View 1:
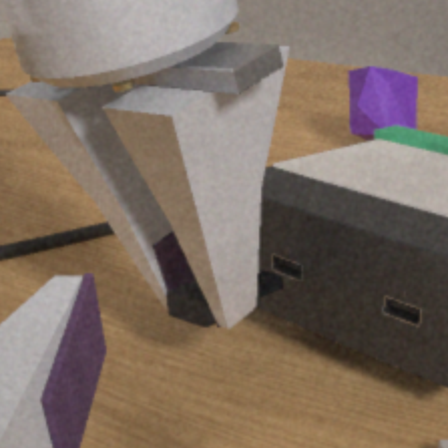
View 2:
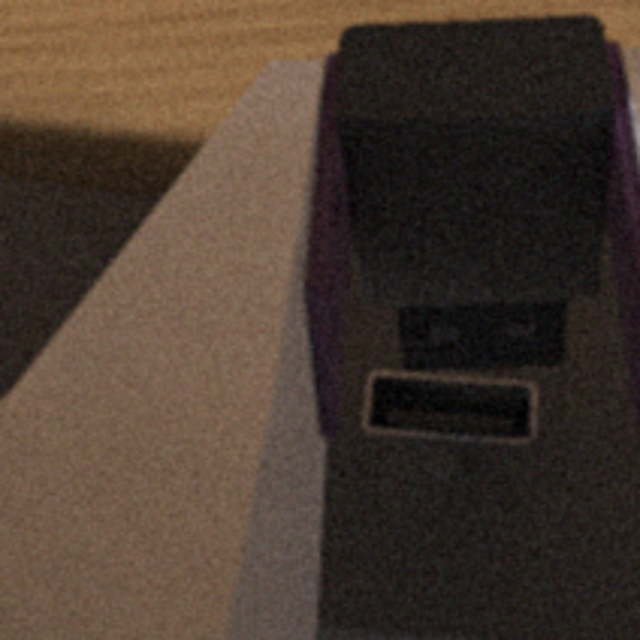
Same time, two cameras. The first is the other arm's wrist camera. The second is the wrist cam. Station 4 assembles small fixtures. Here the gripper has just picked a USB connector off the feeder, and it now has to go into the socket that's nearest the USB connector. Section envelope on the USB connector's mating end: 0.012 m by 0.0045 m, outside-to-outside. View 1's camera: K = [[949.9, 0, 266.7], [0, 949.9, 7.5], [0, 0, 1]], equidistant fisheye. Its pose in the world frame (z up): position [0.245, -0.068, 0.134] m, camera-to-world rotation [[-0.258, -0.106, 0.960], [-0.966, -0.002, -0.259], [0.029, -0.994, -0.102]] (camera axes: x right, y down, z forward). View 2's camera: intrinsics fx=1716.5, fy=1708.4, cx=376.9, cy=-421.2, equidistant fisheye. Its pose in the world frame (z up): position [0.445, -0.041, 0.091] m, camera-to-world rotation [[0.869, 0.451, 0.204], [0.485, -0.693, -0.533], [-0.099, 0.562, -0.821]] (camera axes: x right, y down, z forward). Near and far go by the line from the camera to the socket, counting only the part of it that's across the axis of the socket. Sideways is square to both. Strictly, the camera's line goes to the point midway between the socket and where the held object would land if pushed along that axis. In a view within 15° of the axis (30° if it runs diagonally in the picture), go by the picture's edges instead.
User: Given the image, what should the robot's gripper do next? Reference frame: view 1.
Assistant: Swing the USB connector's rear end 2° toward the top of the picture and 3° to the far side, pivoting on its leading end. Turn it 5° clockwise, as seen from its rear end. Shift the USB connector 1.2 mm toward the top of the picture and 3.0 mm to the near side. Then push it straight in.
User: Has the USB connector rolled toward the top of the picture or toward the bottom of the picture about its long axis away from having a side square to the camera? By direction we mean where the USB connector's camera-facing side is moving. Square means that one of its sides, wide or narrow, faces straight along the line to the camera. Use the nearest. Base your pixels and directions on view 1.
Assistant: down
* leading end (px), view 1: (268, 278)
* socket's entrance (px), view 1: (287, 267)
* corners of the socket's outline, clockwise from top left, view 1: (273, 254), (302, 265), (301, 280), (272, 269)
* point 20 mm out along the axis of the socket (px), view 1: (238, 283)
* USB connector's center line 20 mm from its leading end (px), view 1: (221, 296)
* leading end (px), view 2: (483, 345)
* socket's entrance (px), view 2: (450, 407)
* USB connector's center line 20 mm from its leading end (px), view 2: (478, 194)
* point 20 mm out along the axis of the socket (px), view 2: (461, 272)
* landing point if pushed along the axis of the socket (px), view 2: (479, 381)
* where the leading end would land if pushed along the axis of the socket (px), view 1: (282, 273)
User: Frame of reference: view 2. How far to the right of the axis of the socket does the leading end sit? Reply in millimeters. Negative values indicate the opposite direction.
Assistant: 2.0
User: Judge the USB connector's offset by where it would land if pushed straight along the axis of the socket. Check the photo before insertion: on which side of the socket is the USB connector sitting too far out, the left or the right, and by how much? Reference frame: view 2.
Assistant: The right, 2.0 mm
